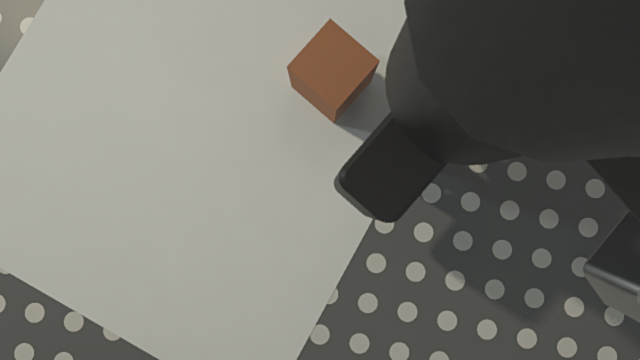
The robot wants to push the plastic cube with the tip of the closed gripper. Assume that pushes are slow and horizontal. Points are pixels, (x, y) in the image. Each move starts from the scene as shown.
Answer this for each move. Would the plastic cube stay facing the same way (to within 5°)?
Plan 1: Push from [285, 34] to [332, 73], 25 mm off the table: Yes.
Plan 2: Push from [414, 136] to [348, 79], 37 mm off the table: Yes.
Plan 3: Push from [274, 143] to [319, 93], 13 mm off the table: Yes.
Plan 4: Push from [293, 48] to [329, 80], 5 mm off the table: Yes.
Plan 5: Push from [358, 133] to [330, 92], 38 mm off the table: No.
